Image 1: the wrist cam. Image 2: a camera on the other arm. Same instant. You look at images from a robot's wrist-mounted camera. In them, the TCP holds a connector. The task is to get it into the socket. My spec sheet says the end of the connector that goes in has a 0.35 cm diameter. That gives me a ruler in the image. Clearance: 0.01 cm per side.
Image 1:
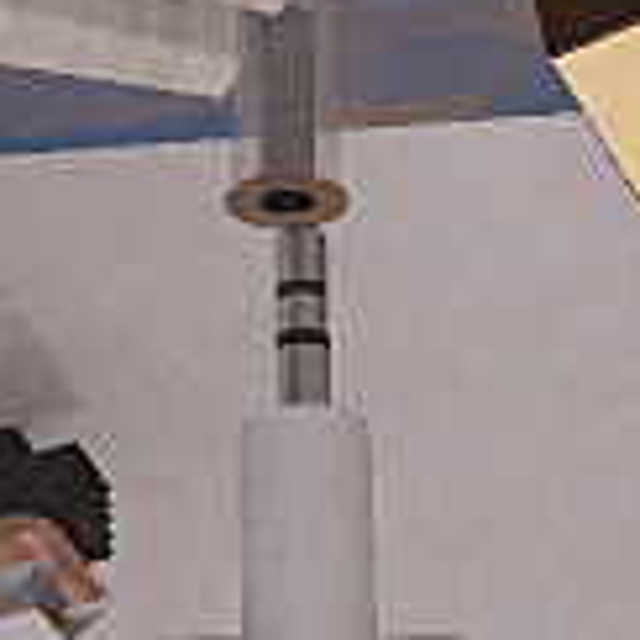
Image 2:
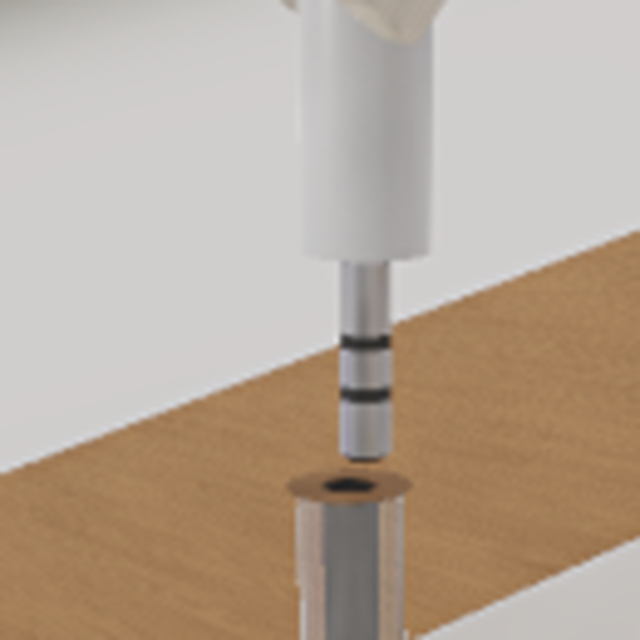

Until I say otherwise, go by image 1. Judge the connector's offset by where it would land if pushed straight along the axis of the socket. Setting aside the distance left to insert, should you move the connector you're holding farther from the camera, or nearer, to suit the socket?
Nearer
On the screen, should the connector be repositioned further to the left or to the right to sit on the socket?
It should be repositioned further to the left.
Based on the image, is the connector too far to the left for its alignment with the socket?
No
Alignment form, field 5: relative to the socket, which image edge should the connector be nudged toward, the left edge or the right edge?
Left edge
